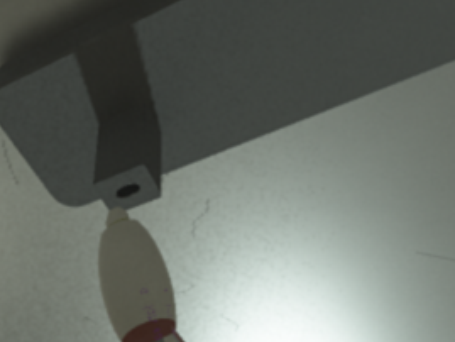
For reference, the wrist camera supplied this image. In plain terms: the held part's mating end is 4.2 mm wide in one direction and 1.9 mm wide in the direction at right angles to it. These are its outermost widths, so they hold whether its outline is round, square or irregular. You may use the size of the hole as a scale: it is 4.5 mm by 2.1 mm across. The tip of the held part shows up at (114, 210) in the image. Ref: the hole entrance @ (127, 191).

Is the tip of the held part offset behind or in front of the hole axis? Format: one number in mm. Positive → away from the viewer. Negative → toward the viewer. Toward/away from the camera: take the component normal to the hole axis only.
+1
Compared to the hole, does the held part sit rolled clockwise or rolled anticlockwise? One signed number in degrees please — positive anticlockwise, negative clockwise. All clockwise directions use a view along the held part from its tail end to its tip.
-1
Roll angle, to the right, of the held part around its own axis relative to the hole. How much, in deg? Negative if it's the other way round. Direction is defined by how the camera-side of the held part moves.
+1
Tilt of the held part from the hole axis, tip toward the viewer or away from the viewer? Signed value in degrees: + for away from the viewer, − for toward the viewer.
-2
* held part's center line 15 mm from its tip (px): (133, 277)
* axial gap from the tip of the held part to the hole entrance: 4 mm
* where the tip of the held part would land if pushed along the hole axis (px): (115, 196)
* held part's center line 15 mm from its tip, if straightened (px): (110, 275)
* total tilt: 14 degrees
